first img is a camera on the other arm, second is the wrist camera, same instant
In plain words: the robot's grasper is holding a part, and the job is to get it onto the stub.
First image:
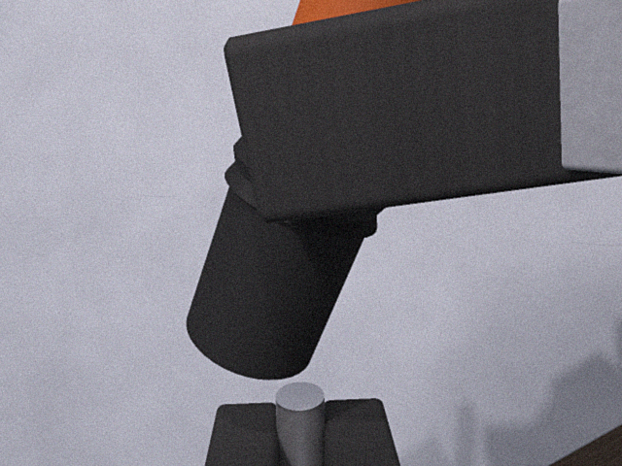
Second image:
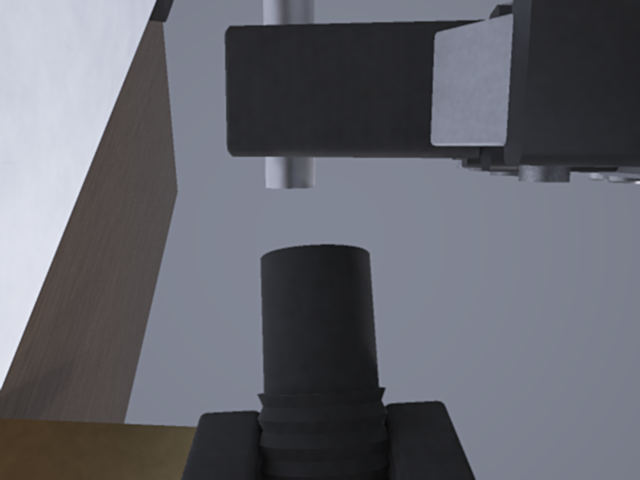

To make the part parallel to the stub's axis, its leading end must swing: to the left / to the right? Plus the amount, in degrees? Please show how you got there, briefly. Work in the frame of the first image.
Leading end at [249, 336]
30 mm back along its center line: [330, 126]
If it were straight, that would be at [235, 107]
The difference has a component of 92.6 px to the right
At about 8.67 px/mm, that's 92.6 / 8.67 = 10.7 mm
Its rear end leans asin(10.7 / 30) = 21° that way, so its leading end points to the left
Final answer: right, 21°
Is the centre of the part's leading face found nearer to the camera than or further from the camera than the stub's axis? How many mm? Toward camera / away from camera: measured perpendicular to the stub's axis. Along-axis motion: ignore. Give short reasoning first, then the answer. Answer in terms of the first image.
The first image: leading end at [249, 336], stub at [299, 395]
The second image: leading end at [315, 255], stub at [290, 187]
Let g be the gap along the axis, d the offset away from the first image's camera, and s the offset to the right in the first image
s ≈ -6.6 mm
In the first image it looks 7.8 mm out along the axis: 0.83 g + 0.56 d + 0.03 s = 7.8
In the second image it looks 3.8 mm across the axis (right is positive): -0.97 d - 0.23 s = 3.8
Solving: g = 11.2 mm, d = -2.4 mm
Final answer: nearer, 2.4 mm
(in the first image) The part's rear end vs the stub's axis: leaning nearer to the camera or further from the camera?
nearer
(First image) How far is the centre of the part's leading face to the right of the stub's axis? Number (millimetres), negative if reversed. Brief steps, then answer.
Leading end at [249, 336], stub at [299, 395]
Gap along the axis ≈ 11.2 mm
Pushed straight on, it lands at [254, 408]
Its miss has a component of 46.2 px to the left
Scale that way ≈ 7.04 px/mm
Offset = 46.2 / 7.04 = 6.6 mm
Final answer: -6.6
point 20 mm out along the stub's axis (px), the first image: [295, 266]
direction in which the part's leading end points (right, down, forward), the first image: [-0.35, 0.87, 0.36]
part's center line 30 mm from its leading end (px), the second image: [324, 456]
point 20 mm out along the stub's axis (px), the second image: [291, 320]
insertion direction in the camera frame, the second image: [0.00, -0.99, -0.15]
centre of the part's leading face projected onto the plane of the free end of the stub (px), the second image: [314, 184]
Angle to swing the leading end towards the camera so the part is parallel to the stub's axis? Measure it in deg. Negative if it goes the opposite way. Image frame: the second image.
22
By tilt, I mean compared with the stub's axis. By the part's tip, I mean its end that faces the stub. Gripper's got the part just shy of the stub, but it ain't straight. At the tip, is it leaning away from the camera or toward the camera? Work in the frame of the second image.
Away
